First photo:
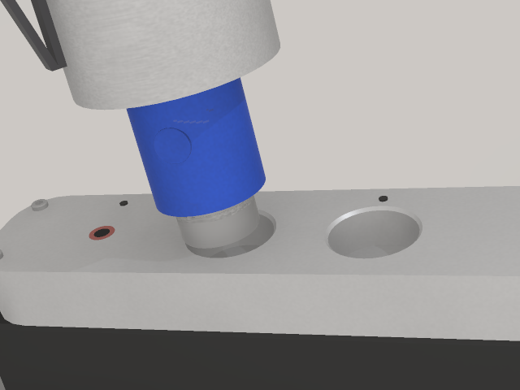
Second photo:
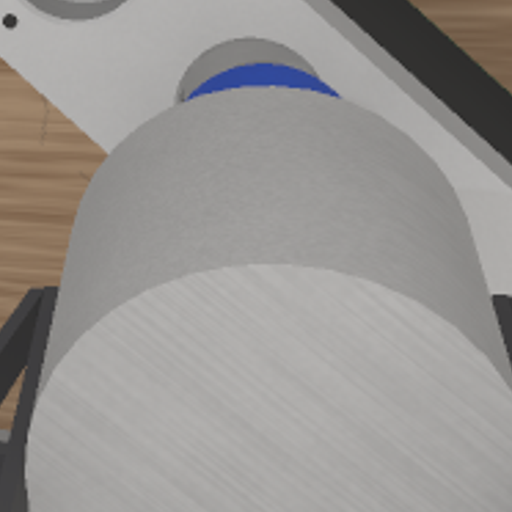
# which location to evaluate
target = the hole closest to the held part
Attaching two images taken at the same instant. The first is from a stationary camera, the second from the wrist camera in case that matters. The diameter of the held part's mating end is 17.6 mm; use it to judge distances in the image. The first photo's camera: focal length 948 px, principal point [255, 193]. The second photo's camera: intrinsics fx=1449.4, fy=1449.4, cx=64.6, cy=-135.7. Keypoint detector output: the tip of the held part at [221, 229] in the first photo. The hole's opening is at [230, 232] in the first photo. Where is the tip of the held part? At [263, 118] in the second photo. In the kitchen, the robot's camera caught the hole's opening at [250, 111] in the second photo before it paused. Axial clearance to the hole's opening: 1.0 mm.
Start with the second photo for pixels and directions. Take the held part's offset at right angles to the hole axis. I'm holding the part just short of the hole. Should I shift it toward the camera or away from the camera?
I should shift it toward the camera.
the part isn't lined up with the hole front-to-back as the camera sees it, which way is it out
back, away from the camera
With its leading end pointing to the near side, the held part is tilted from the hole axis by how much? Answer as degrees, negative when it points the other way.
6
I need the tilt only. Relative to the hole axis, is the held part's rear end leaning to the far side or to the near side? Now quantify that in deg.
6° to the far side
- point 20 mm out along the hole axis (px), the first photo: [212, 151]
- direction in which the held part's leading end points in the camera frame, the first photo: [0.23, 0.90, 0.38]
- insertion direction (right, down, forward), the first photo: [0.18, 0.86, 0.47]
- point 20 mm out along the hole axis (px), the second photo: [251, 167]
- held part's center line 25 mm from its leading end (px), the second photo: [267, 213]
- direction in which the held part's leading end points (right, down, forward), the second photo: [0.11, -0.27, 0.95]
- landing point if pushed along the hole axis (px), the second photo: [263, 116]
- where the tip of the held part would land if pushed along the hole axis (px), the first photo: [222, 233]
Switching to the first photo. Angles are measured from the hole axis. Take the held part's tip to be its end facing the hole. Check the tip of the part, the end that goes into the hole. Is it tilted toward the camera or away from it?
Toward the camera
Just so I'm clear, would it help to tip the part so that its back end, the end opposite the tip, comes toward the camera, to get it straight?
Yes
